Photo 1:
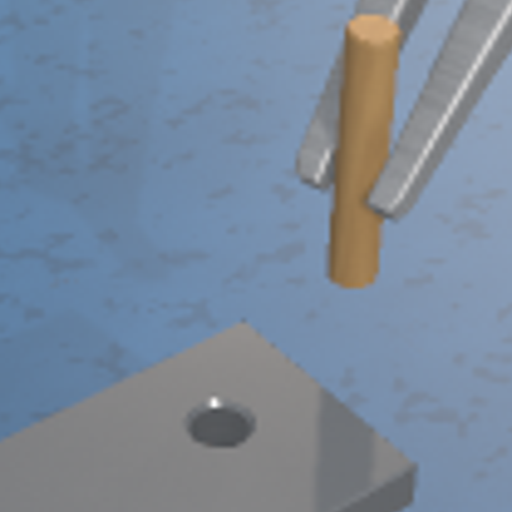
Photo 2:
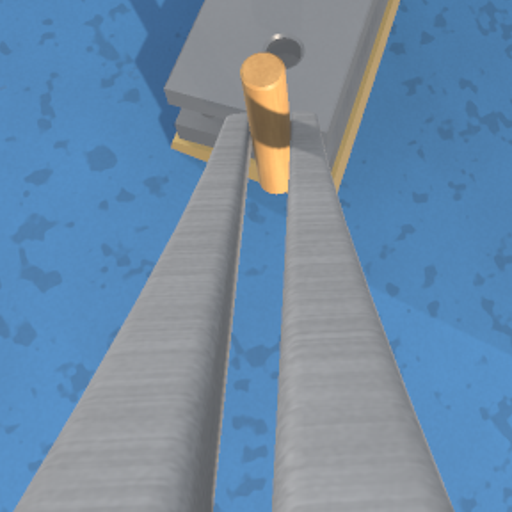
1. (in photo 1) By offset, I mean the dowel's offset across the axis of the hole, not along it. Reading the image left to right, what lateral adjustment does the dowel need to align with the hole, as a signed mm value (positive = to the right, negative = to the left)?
-14.0 mm

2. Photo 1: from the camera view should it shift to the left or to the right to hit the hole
to the left

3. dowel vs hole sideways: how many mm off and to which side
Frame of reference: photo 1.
14.0 mm, right

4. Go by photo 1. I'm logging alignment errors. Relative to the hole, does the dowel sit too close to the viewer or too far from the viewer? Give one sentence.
It sits too far from the viewer.

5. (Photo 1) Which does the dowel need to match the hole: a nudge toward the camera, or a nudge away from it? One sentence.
It needs a nudge toward the camera.
